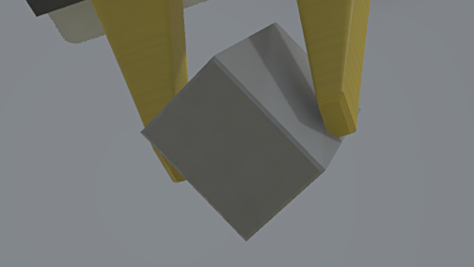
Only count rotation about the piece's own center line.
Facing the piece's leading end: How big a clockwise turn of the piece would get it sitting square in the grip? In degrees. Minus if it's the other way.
28
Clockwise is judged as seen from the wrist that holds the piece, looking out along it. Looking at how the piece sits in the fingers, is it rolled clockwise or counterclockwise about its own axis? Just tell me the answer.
Clockwise
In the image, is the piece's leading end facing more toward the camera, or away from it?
Toward
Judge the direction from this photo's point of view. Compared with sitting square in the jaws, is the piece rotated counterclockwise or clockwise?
Counterclockwise
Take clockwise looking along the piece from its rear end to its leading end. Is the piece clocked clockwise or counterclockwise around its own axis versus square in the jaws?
Clockwise
